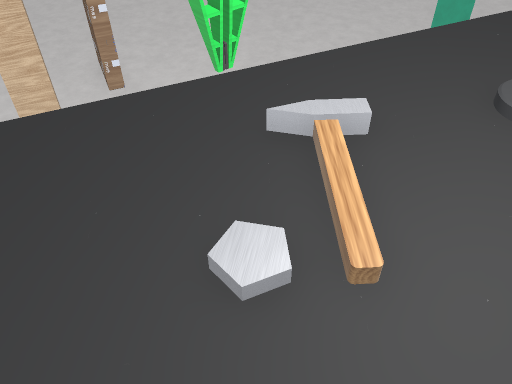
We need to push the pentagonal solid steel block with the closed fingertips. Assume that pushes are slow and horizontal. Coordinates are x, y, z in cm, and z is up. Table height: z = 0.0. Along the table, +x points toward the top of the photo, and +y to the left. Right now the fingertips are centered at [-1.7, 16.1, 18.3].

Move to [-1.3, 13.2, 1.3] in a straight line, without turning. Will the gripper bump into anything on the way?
Yes.
